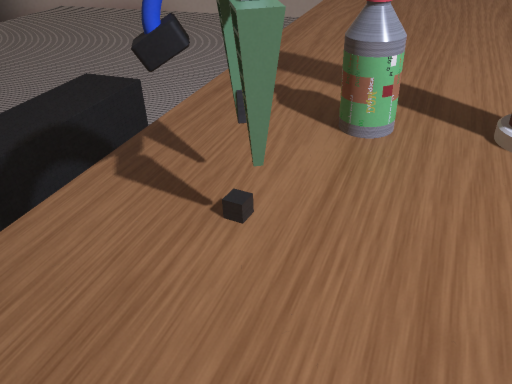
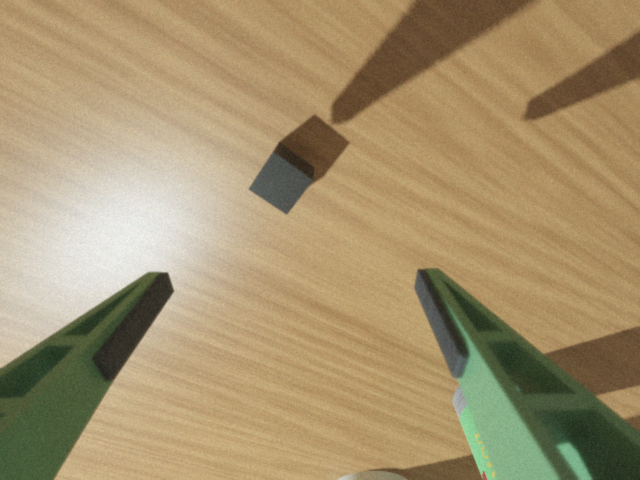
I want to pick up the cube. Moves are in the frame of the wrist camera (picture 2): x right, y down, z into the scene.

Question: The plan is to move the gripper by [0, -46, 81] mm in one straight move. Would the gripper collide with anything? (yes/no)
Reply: yes

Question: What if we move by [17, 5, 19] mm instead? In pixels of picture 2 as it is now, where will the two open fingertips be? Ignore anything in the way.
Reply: [240, 286] and [442, 284]

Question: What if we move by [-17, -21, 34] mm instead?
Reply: [171, 222] and [348, 219]

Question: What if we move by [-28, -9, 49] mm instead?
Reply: [164, 248] and [323, 246]

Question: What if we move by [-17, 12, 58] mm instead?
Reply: [195, 287] and [344, 285]
